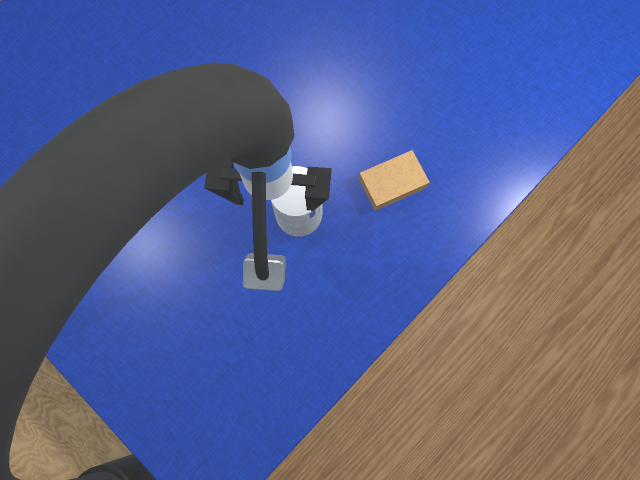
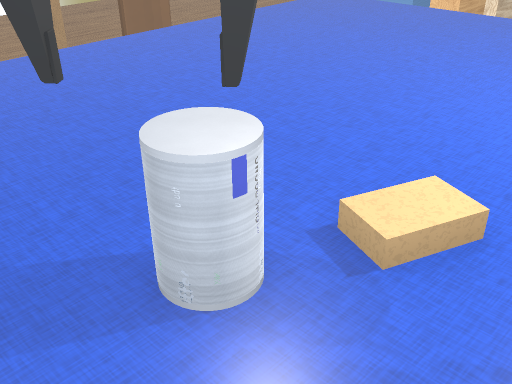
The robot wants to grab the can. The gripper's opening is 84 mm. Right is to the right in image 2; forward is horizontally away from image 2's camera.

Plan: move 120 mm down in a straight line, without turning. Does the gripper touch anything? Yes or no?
Yes
